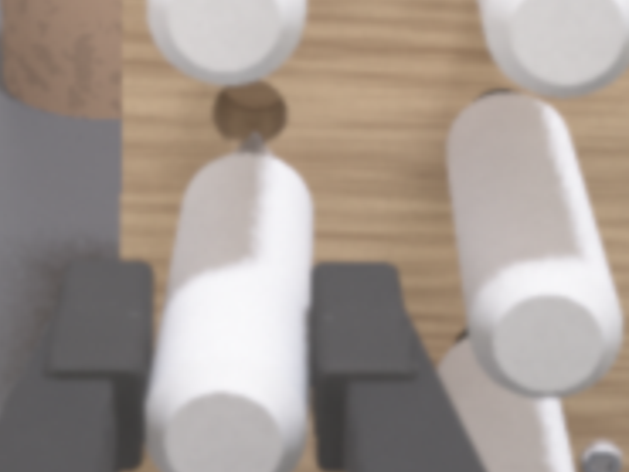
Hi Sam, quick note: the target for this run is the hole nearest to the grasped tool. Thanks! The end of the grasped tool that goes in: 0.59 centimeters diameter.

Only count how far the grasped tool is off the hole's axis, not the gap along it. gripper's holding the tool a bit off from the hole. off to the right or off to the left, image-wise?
to the right
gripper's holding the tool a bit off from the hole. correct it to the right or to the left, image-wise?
to the left
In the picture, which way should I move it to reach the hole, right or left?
left
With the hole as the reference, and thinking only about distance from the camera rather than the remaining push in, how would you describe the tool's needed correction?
Closer to the camera
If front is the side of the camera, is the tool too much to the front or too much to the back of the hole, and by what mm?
Too much to the back, 2 mm.
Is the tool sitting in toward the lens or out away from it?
out
